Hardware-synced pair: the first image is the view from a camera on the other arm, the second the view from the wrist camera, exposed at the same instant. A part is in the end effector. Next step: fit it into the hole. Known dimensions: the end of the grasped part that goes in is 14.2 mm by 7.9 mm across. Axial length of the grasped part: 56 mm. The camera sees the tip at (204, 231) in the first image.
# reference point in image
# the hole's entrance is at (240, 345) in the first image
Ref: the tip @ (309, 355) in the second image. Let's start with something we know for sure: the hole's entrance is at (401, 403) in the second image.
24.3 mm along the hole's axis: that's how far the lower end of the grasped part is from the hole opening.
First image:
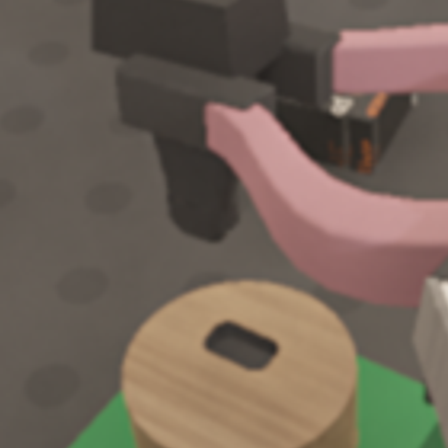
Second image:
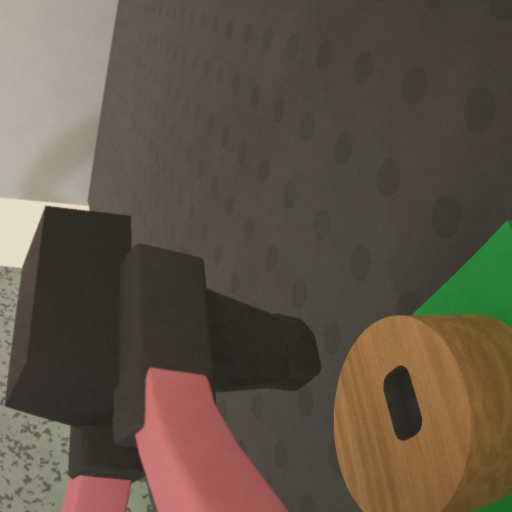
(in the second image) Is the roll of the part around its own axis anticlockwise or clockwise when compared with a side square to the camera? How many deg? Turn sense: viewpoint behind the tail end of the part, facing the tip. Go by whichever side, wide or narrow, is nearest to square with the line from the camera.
anticlockwise, 32.2°
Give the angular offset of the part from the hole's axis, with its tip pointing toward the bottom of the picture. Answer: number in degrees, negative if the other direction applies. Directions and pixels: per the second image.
6.7
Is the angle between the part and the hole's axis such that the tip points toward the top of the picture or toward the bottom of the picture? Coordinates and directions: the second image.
down
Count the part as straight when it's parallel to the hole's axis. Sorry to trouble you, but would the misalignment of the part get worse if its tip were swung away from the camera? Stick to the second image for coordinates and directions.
Yes
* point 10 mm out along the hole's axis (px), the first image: (237, 313)
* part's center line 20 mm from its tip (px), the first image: (198, 146)
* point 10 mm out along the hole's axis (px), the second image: (366, 407)
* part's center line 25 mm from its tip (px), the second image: (196, 338)
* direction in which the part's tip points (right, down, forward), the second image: [0.93, 0.24, 0.27]
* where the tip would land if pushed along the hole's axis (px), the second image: (403, 352)
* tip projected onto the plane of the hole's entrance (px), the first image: (215, 312)
